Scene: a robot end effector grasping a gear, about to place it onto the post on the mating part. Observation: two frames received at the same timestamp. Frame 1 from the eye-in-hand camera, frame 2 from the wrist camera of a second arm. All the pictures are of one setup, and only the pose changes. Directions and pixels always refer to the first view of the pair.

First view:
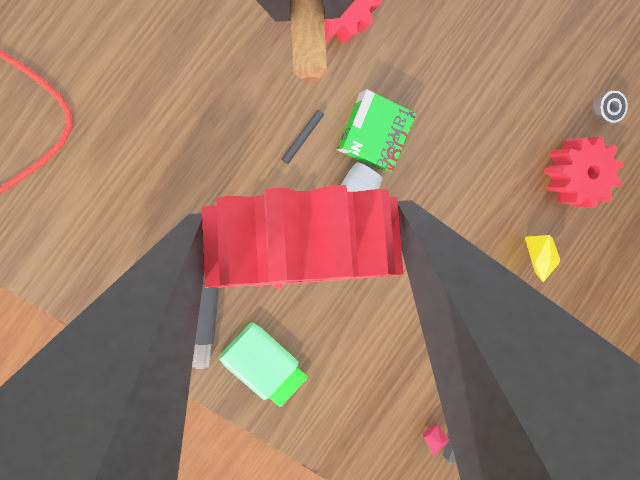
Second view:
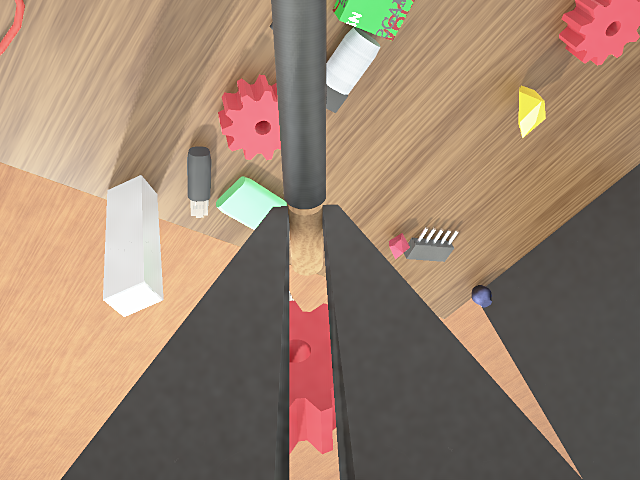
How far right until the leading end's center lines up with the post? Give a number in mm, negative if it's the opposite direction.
4.6

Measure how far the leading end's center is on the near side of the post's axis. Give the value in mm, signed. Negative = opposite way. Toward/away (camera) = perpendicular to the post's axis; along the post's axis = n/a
3.3
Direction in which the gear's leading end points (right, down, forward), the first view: [-0.06, -0.99, 0.11]

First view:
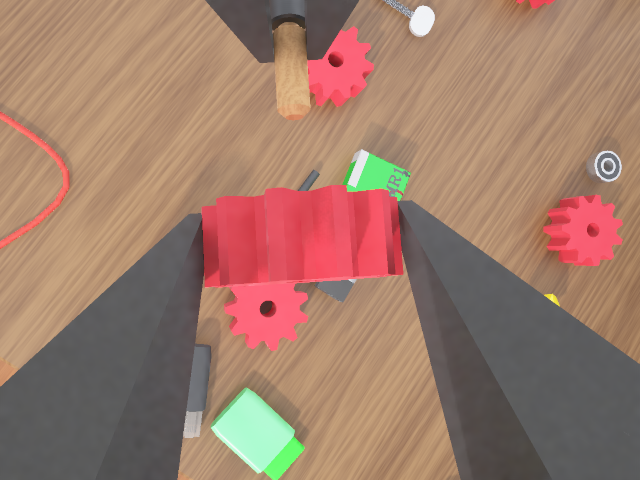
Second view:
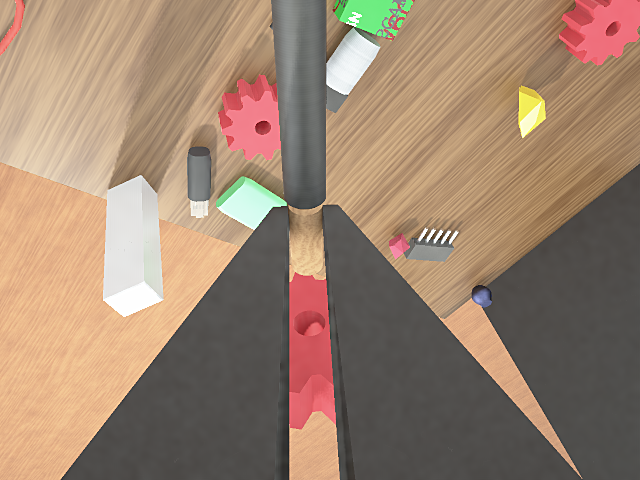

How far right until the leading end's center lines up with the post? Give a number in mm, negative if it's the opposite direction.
0.0

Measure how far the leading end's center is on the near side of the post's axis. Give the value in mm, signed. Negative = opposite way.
0.0
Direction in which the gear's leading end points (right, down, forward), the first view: [-0.06, -0.99, 0.11]

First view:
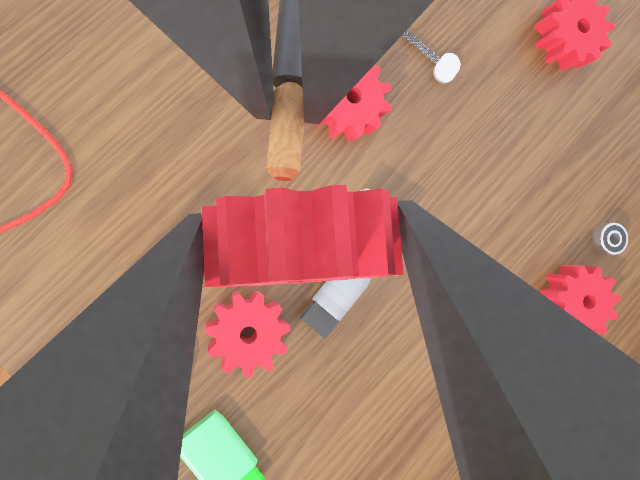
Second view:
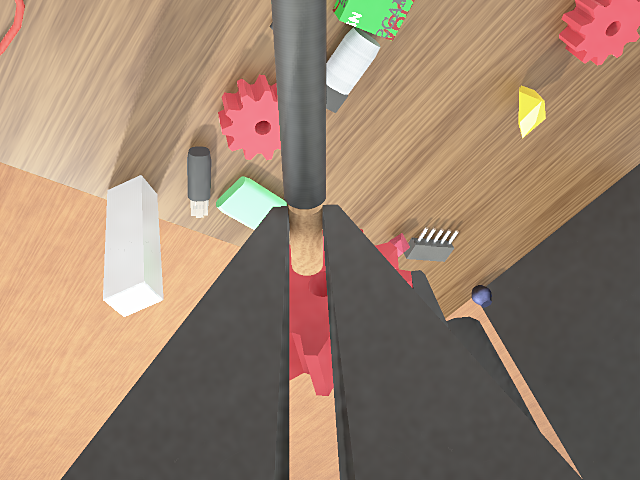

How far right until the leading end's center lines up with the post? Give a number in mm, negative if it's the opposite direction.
-5.0

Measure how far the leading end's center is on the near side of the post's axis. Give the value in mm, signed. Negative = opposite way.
-0.2
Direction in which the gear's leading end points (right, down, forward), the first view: [-0.06, -0.99, 0.11]

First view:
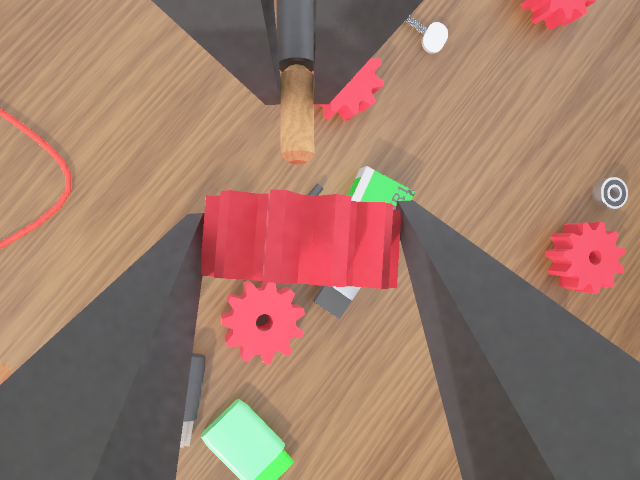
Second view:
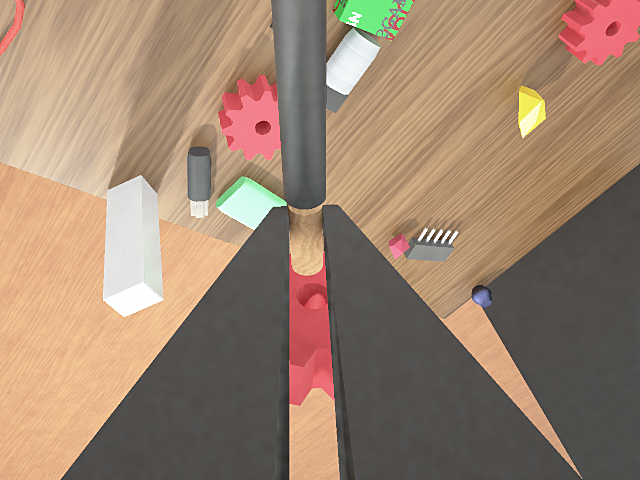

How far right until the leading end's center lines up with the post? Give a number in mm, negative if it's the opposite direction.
-1.5

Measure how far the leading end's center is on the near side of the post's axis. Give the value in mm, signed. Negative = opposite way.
-0.2
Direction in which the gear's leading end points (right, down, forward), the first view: [0.07, -1.00, 0.07]
